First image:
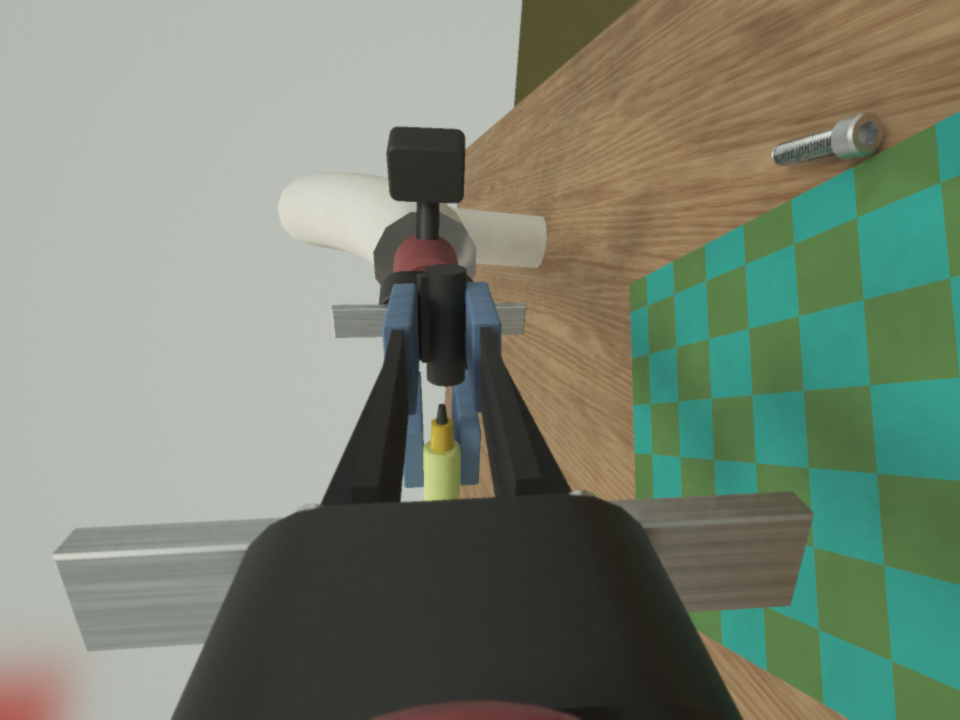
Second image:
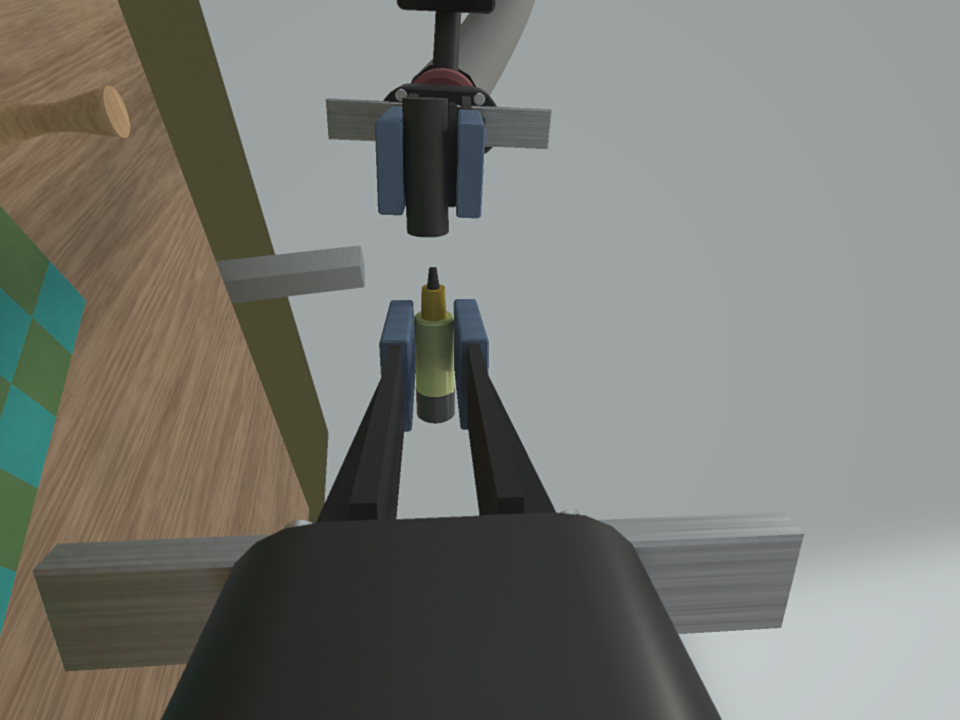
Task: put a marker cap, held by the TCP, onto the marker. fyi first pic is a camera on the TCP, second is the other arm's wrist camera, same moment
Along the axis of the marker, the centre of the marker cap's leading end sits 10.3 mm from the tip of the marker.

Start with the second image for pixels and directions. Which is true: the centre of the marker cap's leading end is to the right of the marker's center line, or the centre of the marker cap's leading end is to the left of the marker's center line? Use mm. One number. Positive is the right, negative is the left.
-1
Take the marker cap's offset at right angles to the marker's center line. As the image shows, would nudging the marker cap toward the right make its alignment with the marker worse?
No
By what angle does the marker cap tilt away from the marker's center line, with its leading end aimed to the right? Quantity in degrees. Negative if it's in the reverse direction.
-0.2
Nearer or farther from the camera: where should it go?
nearer
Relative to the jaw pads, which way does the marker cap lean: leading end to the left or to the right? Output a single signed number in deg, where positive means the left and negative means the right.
-1.6
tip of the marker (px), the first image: (441, 405)
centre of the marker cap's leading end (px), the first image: (446, 378)
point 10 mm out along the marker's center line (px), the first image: (441, 377)
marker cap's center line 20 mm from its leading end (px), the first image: (445, 319)
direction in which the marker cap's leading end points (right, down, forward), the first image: [-0.02, 0.91, 0.40]
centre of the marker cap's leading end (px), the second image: (427, 232)
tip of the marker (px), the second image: (432, 268)
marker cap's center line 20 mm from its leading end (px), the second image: (426, 161)
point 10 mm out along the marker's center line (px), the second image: (432, 235)
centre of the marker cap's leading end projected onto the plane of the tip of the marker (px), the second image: (428, 266)
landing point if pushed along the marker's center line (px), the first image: (446, 407)
